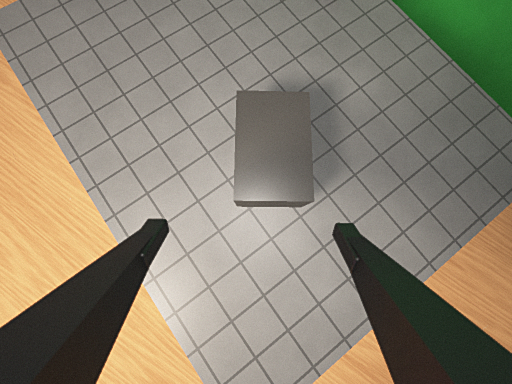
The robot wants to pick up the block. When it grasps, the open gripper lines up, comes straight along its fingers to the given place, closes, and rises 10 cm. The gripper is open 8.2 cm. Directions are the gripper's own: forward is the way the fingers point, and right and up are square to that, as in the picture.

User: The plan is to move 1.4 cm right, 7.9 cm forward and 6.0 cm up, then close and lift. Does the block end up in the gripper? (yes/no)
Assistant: no

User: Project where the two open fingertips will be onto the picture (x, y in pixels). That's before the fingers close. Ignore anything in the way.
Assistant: [215, 83] and [333, 87]

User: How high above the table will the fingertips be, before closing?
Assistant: 5.8 cm

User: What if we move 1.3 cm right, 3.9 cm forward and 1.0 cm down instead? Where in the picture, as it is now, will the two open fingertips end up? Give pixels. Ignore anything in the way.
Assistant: [210, 201] and [329, 204]

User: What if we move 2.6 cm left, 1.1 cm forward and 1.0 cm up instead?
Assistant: [121, 196] and [280, 200]

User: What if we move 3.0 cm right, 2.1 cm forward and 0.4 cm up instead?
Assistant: [233, 198] and [373, 201]

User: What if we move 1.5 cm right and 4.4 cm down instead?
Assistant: [207, 283] and [342, 286]
